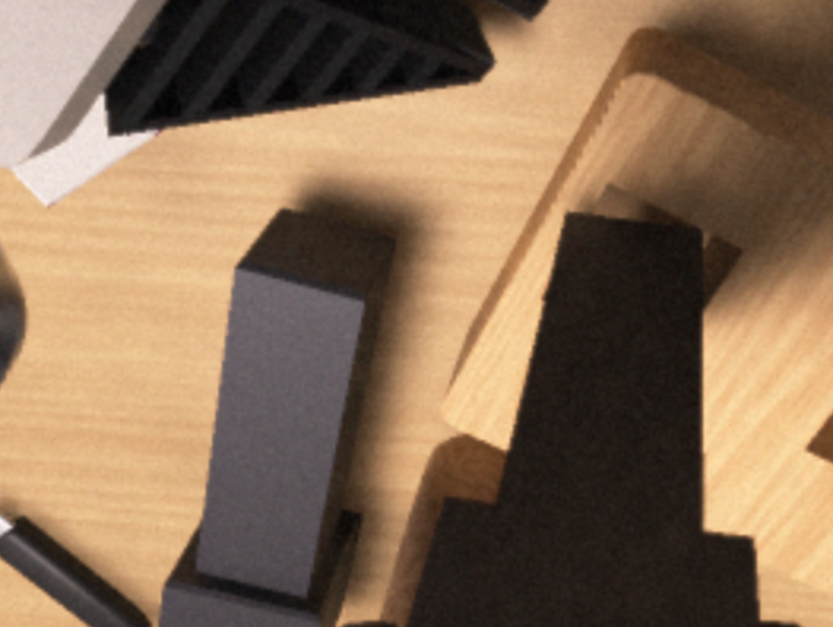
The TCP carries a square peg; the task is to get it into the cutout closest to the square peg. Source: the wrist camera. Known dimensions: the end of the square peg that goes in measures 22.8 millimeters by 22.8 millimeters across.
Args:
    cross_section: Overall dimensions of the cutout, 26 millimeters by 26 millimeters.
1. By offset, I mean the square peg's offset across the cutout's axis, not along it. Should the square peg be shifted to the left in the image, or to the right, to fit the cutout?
It should be shifted to the right.
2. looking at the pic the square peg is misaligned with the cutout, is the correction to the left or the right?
to the right
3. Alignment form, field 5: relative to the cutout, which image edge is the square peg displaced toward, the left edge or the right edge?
Left edge
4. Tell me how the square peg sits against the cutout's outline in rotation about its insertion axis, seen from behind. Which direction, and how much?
Counterclockwise, 21 degrees
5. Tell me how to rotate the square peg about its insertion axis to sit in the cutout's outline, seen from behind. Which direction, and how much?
Clockwise, 21 degrees
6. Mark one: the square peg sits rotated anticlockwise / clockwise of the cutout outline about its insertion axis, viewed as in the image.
anticlockwise
